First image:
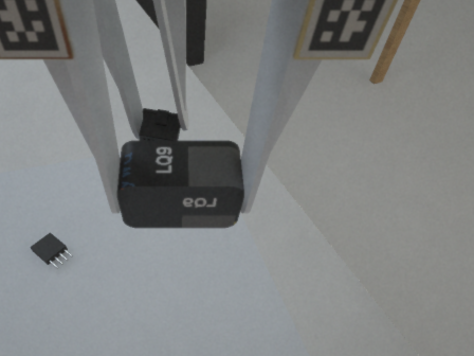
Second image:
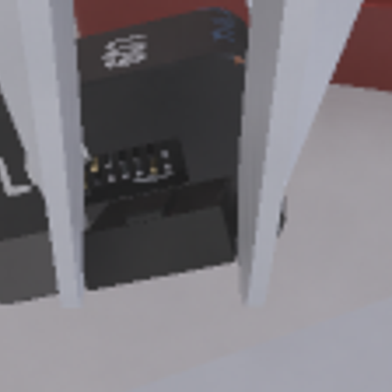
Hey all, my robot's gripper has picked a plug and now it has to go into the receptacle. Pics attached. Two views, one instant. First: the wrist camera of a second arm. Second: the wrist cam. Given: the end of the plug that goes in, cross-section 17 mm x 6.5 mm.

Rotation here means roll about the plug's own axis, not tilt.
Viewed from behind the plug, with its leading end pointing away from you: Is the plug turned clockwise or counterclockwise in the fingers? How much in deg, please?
16 degrees counterclockwise
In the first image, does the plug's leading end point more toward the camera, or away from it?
toward
